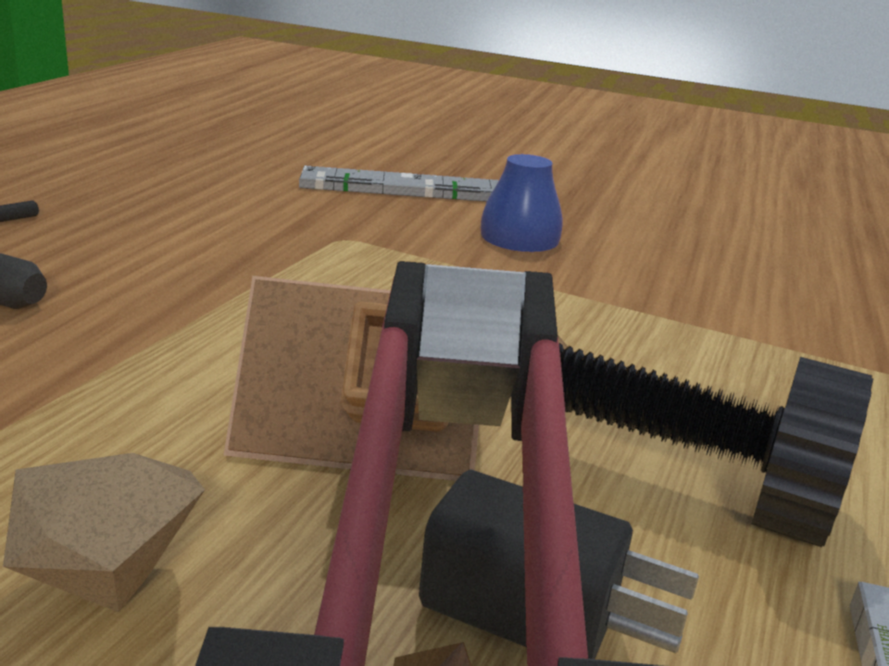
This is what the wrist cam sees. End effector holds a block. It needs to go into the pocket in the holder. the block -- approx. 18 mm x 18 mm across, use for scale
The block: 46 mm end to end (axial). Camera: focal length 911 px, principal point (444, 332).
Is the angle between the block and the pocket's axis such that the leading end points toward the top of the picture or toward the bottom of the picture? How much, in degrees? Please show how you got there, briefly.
Leading end at (462, 384)
30 mm back along its center line: (468, 343)
If it were straight, that would be at (466, 358)
The difference has a component of 15.7 px toward the top of the picture
At about 5.08 px/mm, that's 15.7 / 5.08 = 3.1 mm
Its tail end leans asin(3.1 / 30) = 6° that way, so its leading end points toward the bottom of the picture
Answer: down, 6°

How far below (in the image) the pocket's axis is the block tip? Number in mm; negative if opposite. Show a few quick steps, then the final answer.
Leading end at (462, 384), pocket at (397, 353)
Gap along the axis ≈ 25.1 mm
Pushed straight in, it lands at (460, 401)
Its miss has a component of 47.8 px toward the bottom of the picture
Scale that way ≈ 3.9 px/mm
Offset = 47.8 / 3.9 = 12.3 mm
Answer: 12.3

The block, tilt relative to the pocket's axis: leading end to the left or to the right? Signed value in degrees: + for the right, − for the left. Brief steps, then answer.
Leading end at (462, 384)
30 mm back along its center line: (468, 343)
If it were straight, that would be at (466, 358)
The difference has a component of 2.1 px to the right
At about 5.2 px/mm, that's 2.1 / 5.2 = 0.4 mm
Its tail end leans asin(0.4 / 30) = 1° that way, so its leading end points to the left
Answer: -1
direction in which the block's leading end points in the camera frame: [-0.02, 0.32, 0.95]
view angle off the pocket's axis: 12°
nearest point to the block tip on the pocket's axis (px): (392, 331)
